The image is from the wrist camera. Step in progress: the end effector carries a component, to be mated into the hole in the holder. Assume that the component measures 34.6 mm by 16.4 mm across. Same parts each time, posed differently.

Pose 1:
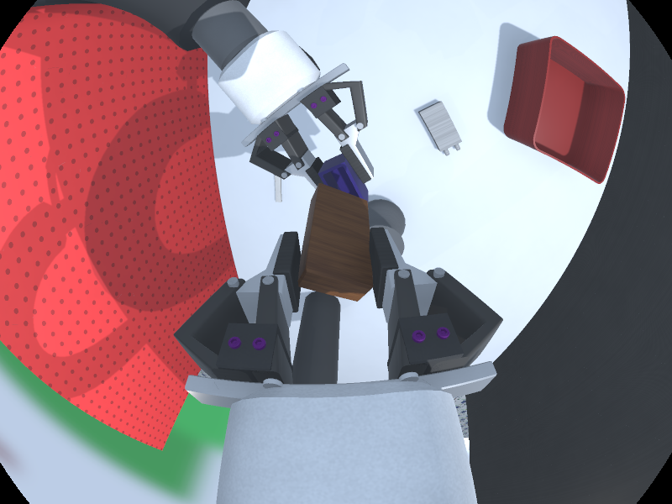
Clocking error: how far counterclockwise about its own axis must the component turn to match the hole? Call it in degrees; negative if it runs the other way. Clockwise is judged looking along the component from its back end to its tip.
-38
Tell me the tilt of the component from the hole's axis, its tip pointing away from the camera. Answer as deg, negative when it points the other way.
-9
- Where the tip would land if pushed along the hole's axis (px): (342, 187)
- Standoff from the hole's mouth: 19 mm

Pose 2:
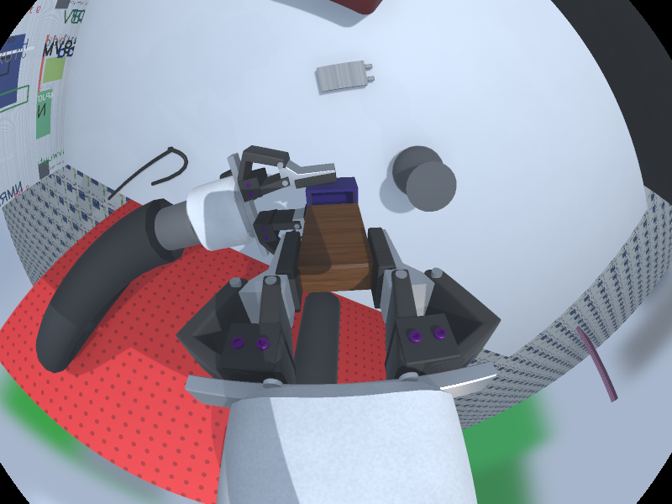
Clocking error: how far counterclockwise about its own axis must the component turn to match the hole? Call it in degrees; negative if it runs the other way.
0
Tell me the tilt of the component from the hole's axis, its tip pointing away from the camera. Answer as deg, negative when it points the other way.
0
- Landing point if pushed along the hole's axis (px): (332, 202)
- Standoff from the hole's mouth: 21 mm
